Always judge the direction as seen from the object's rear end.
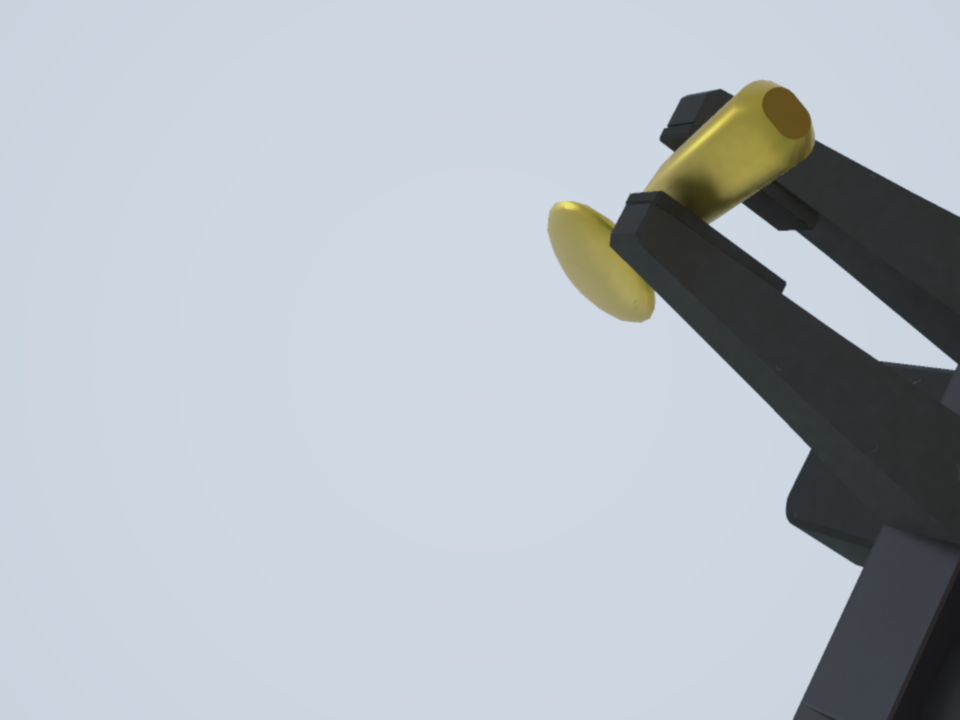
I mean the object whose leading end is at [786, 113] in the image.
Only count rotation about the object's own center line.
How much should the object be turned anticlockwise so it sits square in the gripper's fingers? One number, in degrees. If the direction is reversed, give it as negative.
-22

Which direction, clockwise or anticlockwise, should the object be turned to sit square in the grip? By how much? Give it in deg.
Clockwise, 22°
